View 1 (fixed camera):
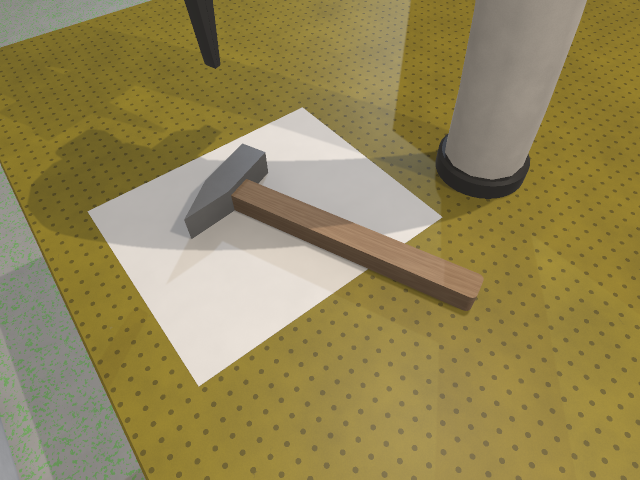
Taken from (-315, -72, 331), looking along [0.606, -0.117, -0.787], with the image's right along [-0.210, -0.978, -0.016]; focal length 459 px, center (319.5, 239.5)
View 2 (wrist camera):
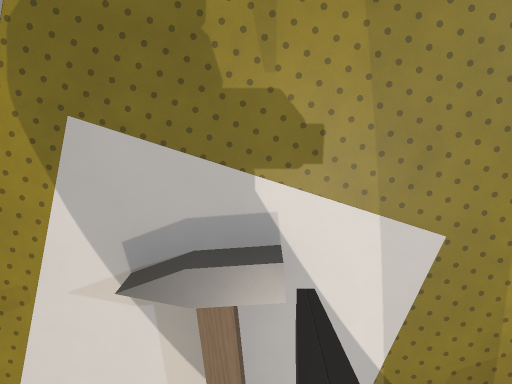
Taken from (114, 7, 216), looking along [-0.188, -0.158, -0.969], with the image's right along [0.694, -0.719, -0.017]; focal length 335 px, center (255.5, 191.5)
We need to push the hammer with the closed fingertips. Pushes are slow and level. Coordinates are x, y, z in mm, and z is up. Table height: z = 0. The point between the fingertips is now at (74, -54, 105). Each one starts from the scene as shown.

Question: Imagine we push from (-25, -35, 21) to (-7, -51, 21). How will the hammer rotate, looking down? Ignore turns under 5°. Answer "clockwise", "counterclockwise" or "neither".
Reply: neither

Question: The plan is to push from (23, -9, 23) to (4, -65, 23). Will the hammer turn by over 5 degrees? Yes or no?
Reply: No

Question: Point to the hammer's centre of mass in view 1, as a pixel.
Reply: (244, 191)

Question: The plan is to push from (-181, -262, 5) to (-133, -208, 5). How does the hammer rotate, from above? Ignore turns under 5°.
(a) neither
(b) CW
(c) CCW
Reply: a

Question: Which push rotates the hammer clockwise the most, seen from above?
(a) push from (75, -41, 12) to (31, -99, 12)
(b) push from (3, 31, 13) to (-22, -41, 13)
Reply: (a)

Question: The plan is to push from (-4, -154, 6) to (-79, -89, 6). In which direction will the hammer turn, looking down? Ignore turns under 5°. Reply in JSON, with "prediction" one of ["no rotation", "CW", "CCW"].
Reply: {"prediction": "CW"}

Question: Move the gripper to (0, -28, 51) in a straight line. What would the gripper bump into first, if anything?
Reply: Nothing

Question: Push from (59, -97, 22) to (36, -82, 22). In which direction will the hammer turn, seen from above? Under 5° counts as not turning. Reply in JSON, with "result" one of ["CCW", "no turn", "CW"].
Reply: {"result": "no turn"}

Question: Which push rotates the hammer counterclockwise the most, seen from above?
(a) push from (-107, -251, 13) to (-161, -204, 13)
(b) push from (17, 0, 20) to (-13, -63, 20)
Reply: (b)

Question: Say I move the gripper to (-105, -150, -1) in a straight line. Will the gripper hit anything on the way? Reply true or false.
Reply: true
